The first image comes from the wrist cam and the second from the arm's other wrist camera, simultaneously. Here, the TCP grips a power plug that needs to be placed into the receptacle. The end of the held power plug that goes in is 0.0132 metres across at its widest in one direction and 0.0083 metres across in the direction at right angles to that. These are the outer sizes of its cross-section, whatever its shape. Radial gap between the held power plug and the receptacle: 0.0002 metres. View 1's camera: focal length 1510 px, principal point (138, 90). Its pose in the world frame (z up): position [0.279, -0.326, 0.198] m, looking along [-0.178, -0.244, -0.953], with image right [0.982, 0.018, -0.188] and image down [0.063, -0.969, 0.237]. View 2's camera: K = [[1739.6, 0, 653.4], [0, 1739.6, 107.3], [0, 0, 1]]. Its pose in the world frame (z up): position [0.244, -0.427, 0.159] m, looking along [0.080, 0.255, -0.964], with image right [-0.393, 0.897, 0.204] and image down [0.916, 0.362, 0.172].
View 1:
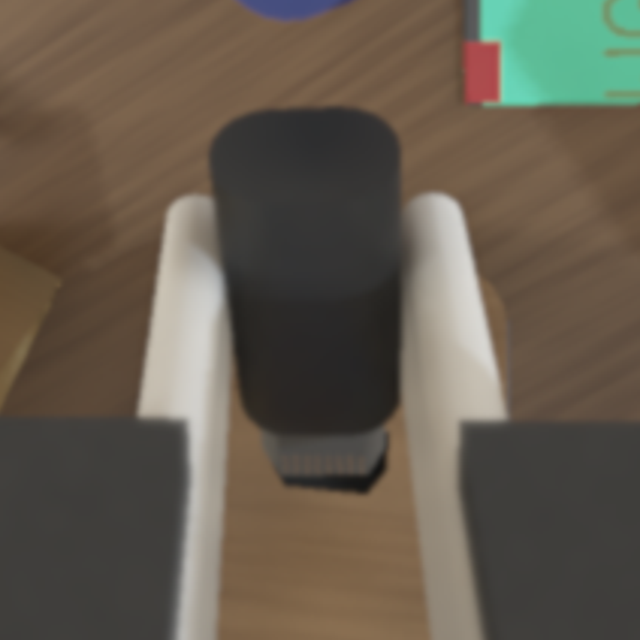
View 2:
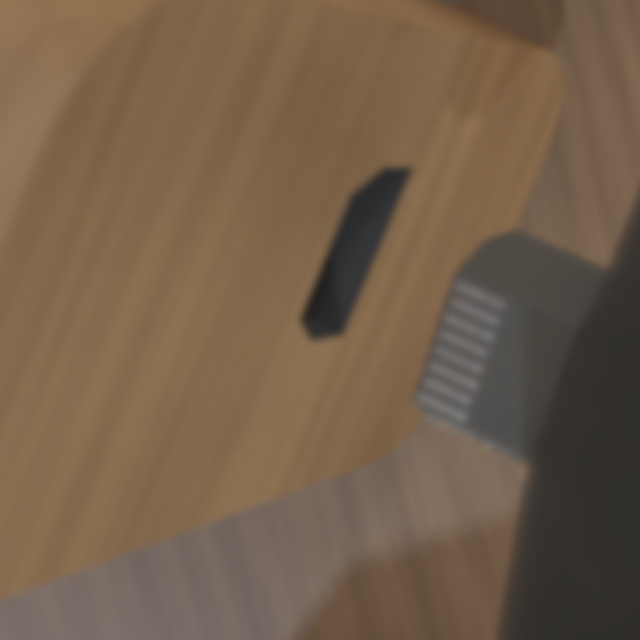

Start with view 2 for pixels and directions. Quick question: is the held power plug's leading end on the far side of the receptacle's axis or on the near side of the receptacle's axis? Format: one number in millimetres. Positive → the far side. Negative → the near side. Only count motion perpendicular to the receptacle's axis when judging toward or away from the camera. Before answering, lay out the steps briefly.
View 2: leading end at (458, 325), receptacle at (352, 254)
View 1: leading end at (323, 442), receptacle at (328, 458)
Let g be the gap along the axis, d the offset away from view 2's camera, and s the offset downward in view 2
s ≈ 1.1 mm
In view 2 it looks 8.5 mm out along the axis: 0.92 g + 0.38 d = 8.5
In view 1 it looks 1.6 mm out along the axis: 0.53 g + 0.8 d - 0.27 s = 1.6
Solving: g = 11.4 mm, d = -5.2 mm
Answer: -5.2
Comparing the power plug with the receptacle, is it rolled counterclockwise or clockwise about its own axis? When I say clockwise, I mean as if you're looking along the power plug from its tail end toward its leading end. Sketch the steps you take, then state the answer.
Across its leading end, its midline runs from (428, 414) to (488, 235)
Matched to the receptacle, that would run from (424, 416) to (492, 234)
So it's rolled about 6° counterclockwise
Answer: Counterclockwise
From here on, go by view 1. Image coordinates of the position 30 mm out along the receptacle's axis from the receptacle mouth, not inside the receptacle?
(330, 298)
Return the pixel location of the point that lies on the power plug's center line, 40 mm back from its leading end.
(306, 197)
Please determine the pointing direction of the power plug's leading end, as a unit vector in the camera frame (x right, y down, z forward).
[0.12, 0.72, 0.69]
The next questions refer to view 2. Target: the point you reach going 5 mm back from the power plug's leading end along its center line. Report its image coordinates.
(523, 355)
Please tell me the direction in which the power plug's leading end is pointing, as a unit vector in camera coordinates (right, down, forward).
[-0.89, -0.36, 0.27]
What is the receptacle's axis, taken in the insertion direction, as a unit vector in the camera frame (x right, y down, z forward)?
[-0.88, -0.40, 0.27]
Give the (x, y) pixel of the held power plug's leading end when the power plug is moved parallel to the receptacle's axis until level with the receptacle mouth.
(320, 255)
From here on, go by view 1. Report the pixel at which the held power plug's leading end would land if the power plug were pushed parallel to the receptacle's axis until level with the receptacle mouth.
(322, 497)
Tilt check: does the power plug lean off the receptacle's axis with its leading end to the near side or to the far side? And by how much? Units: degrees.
0°
